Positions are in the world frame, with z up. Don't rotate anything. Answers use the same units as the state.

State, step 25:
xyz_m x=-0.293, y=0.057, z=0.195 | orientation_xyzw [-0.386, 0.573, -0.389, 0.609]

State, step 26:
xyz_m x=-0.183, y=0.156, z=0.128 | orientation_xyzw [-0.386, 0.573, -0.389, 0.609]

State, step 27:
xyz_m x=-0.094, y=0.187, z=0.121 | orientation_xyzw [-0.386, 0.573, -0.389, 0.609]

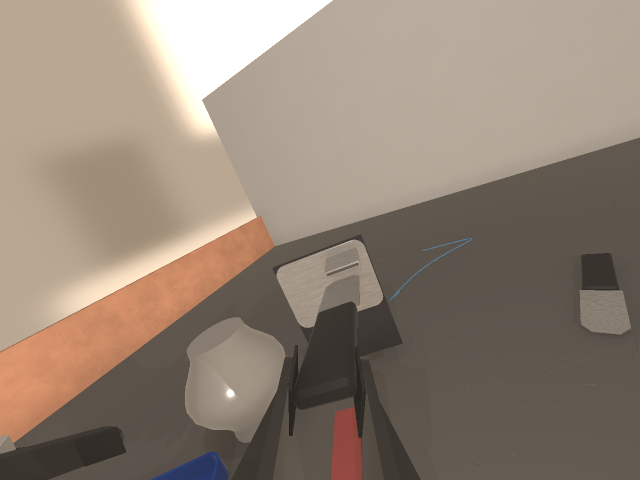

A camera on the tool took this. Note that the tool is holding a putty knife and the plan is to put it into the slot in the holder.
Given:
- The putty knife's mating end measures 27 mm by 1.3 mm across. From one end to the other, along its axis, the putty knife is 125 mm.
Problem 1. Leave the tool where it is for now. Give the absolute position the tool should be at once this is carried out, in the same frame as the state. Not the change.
x=-0.094, y=0.187, z=0.121
